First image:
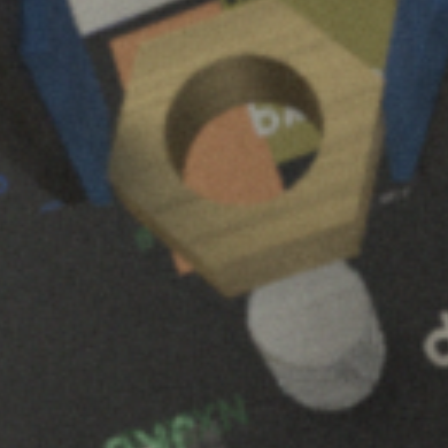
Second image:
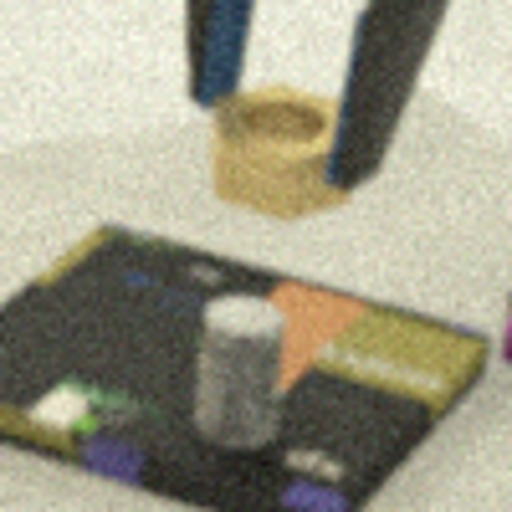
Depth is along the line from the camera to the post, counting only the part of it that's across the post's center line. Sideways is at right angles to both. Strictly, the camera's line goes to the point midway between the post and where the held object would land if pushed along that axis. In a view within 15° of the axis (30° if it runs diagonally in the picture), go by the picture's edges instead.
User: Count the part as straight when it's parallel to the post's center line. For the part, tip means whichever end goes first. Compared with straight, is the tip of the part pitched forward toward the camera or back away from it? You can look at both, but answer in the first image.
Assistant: The tip is pitched back away from the camera.
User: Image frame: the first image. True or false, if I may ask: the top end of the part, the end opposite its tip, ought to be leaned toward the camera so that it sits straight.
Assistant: False
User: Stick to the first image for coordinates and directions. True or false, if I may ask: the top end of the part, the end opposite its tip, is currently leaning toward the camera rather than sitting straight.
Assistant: True
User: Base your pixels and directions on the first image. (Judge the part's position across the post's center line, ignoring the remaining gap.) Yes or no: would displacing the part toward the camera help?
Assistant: Yes
